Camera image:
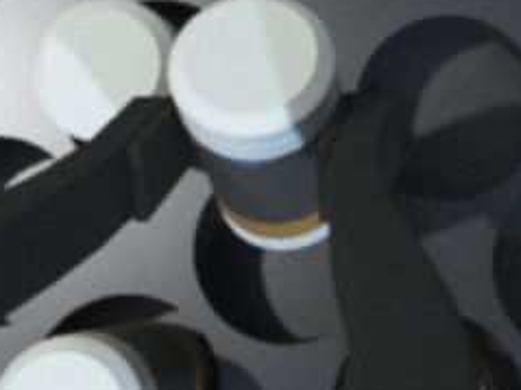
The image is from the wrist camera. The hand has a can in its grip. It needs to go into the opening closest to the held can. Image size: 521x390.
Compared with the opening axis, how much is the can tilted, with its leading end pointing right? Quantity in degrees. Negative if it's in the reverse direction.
-2
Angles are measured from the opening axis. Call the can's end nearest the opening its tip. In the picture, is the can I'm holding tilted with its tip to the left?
Yes
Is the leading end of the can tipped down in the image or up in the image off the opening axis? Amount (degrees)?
Down, 20 deg
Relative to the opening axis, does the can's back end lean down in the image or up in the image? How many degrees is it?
Up, 20 deg
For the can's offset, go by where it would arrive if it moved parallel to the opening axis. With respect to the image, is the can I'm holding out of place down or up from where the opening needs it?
up
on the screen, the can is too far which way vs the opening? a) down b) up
b
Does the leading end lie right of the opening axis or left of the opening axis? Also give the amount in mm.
Right, 1.1 mm
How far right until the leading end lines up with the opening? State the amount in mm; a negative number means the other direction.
-1.1
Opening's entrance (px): (289, 247)
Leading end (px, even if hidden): (289, 190)
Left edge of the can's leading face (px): (234, 189)
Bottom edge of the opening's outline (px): (285, 345)
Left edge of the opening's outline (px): (192, 247)
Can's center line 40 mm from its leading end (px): (251, 60)
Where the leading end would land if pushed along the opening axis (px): (298, 192)
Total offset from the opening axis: 8.4 mm
